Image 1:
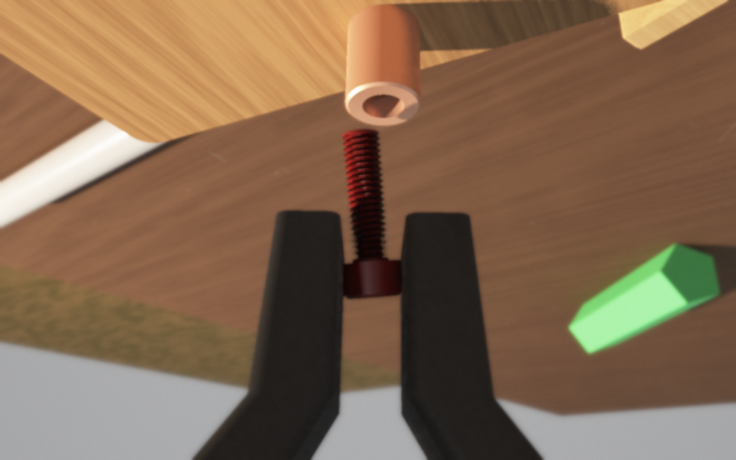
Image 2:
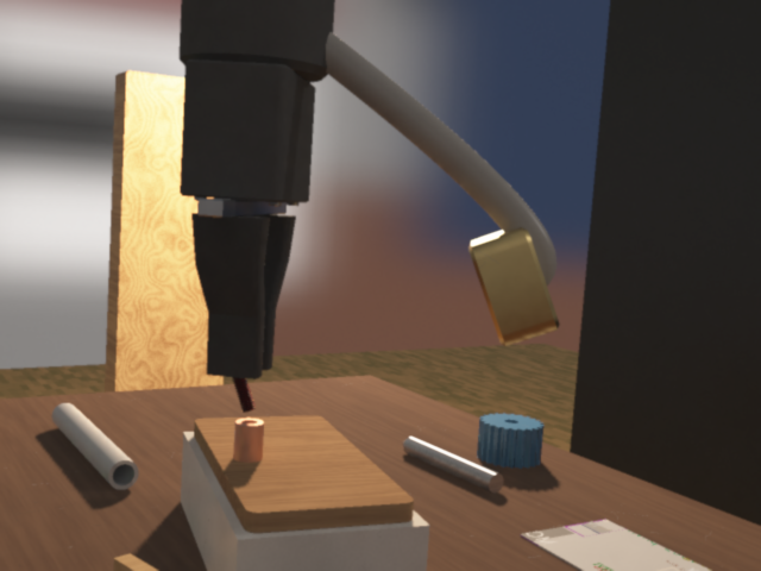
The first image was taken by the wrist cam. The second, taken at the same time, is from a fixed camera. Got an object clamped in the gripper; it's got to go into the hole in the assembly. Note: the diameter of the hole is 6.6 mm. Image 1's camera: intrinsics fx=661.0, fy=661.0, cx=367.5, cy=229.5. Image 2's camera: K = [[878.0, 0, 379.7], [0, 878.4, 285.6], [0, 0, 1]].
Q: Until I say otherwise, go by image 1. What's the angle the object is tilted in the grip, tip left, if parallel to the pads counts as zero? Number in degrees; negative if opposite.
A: 5

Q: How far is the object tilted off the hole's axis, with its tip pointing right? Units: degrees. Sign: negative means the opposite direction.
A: -5

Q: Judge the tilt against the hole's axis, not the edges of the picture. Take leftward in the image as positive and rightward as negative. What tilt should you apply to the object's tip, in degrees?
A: -5°

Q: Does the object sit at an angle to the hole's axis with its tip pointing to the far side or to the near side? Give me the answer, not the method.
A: near side

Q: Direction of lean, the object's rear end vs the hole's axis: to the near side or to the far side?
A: far side

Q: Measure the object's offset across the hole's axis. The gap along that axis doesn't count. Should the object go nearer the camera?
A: Yes

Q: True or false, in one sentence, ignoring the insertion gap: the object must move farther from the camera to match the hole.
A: False, it must not move farther from the camera.
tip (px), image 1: (360, 132)
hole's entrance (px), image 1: (383, 106)
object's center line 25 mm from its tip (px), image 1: (373, 291)
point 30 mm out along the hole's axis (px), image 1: (381, 287)
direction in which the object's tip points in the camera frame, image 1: [-0.08, -0.99, 0.07]
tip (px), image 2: (249, 409)
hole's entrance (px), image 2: (249, 421)
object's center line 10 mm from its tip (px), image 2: (242, 387)
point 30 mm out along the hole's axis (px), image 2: (253, 349)
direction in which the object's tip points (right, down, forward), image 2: [0.27, 0.95, 0.15]
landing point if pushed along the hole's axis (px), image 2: (248, 419)
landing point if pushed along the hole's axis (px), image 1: (361, 111)
